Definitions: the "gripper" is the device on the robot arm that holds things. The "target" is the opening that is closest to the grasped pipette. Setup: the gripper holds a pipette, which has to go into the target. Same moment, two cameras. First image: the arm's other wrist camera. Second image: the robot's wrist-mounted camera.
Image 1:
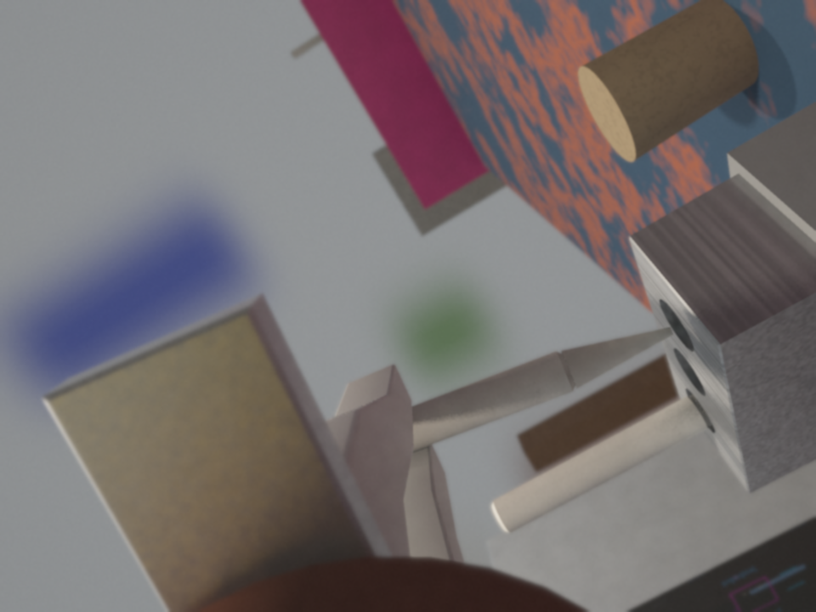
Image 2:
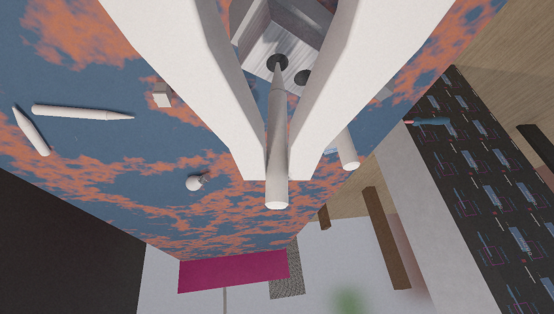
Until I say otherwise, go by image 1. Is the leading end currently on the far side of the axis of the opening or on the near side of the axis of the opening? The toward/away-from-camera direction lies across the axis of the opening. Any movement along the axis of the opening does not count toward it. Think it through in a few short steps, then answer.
Image 1: leading end at [671, 330], opening at [676, 325]
Image 2: leading end at [277, 63], opening at [277, 63]
Let g be the gap along the axis, d the offset away from image 1's camera, and s the offset downward in image 1
s ≈ 0.5 mm
In image 1 it looks 1.5 mm out along the axis: 0.98 g + 0.18 d = 1.5
In image 2 it looks -0.1 mm out along the axis: 0.62 g + 0.76 d - 0.18 s = -0.1
Solving: g = 1.8 mm, d = -1.5 mm
Answer: Near side

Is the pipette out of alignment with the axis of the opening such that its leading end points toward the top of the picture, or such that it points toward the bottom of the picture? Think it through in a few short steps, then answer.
Leading end at [671, 330]
50 mm back along its center line: [452, 413]
If it were straight, that would be at [466, 444]
The difference has a component of 33.3 px toward the top of the picture
At about 4.61 px/mm, that's 33.3 / 4.61 = 7.2 mm
Its tail end leans asin(7.2 / 50) = 8° that way, so its leading end points toward the bottom of the picture
Answer: Down
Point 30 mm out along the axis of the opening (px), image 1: [552, 393]
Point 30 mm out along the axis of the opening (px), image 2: [285, 102]
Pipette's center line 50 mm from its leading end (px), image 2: [277, 139]
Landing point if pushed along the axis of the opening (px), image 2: [277, 61]
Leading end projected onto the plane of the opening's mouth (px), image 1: [678, 326]

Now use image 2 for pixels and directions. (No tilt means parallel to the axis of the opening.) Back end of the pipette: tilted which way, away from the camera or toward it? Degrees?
Away from the camera, 2°
